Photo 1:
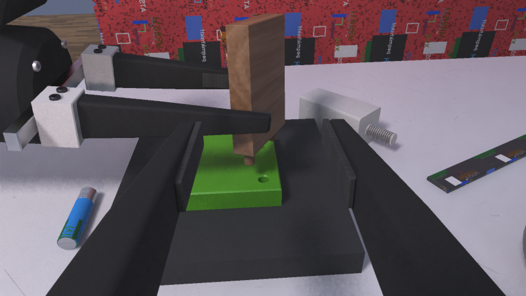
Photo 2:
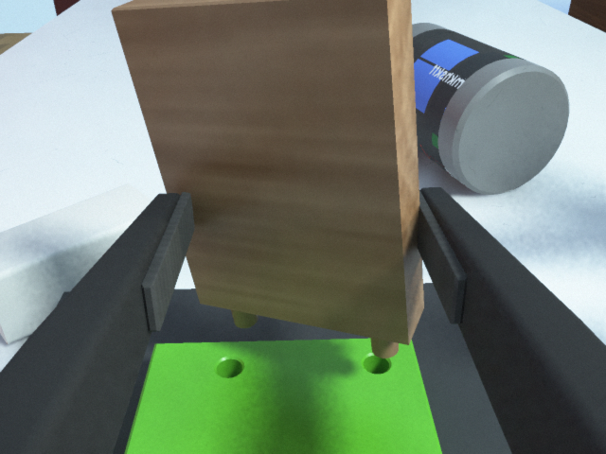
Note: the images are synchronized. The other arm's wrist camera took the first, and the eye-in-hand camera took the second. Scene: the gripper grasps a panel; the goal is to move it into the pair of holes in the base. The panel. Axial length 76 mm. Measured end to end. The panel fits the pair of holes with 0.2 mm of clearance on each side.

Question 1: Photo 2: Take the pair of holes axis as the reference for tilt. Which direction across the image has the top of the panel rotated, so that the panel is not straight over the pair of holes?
Left
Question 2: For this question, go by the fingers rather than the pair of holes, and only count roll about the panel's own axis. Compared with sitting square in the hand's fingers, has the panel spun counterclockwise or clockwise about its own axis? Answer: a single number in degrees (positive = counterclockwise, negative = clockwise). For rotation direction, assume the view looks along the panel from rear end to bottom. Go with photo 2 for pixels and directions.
-26
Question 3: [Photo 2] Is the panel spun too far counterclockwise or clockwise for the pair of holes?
Clockwise
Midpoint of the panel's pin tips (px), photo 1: (261, 151)
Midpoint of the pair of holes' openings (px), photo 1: (261, 161)
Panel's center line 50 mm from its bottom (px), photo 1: (259, 68)
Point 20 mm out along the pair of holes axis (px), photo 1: (261, 133)
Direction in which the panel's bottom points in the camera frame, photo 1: [0.02, 0.91, 0.42]
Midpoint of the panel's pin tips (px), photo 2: (312, 335)
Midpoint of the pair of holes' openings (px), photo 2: (302, 365)
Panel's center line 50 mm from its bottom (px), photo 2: (276, 137)
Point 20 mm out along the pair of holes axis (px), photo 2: (301, 299)
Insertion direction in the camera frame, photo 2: [0.01, 0.85, 0.52]
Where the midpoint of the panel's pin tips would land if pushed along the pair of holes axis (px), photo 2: (312, 364)
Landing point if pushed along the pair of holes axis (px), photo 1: (261, 163)
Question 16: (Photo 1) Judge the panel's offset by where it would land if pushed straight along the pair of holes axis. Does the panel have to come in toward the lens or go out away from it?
out
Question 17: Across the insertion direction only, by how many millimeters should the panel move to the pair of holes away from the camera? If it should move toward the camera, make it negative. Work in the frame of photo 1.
+2 mm
